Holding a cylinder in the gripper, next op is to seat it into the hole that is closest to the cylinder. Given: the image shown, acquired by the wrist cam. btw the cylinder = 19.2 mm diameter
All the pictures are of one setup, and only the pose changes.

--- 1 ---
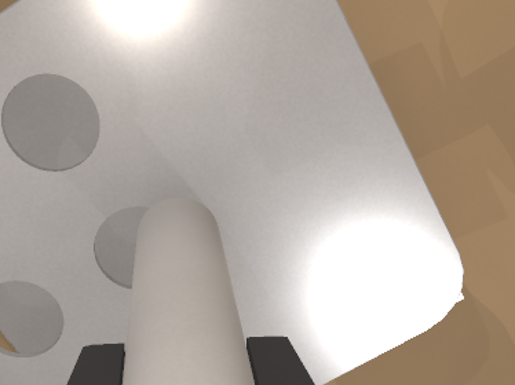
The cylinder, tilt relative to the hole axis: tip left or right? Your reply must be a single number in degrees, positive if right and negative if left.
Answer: 0
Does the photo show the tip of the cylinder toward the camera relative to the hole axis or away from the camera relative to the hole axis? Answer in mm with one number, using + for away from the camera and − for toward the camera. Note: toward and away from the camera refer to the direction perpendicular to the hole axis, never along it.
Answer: -3.4
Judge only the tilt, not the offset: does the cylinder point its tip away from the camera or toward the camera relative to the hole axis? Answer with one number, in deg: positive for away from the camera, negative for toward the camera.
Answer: 0
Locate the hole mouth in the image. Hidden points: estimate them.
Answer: [139, 249]

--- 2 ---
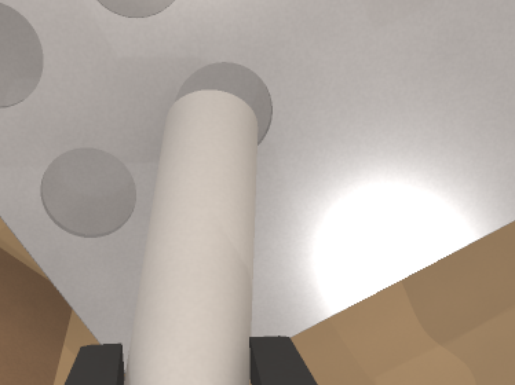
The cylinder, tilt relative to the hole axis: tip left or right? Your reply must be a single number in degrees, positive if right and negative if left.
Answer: +7
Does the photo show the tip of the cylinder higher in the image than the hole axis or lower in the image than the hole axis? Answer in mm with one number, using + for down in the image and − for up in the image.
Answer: +1.9
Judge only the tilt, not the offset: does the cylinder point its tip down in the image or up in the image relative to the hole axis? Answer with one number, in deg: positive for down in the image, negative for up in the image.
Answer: -28
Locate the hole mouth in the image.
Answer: [223, 113]

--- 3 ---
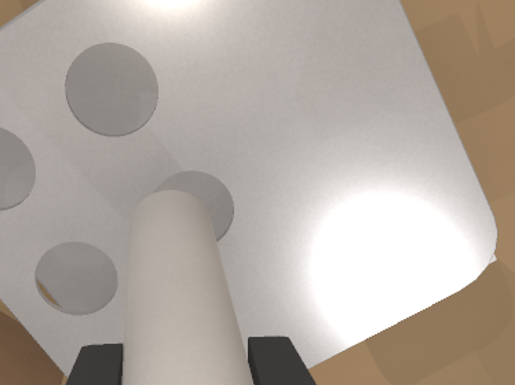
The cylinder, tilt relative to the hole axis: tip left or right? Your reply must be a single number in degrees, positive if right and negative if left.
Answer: -1
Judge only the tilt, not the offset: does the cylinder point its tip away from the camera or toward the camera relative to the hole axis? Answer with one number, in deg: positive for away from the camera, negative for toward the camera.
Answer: 0
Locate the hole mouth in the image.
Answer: [191, 211]

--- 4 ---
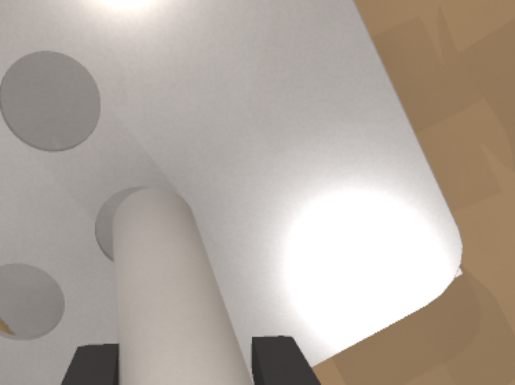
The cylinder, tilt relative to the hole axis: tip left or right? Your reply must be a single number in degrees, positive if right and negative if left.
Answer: -3
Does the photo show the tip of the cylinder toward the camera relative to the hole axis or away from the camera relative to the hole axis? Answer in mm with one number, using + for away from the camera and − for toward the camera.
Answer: -0.7
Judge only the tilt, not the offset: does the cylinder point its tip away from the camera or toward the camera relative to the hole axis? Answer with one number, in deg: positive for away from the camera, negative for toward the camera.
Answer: 0
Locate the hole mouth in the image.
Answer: [140, 229]
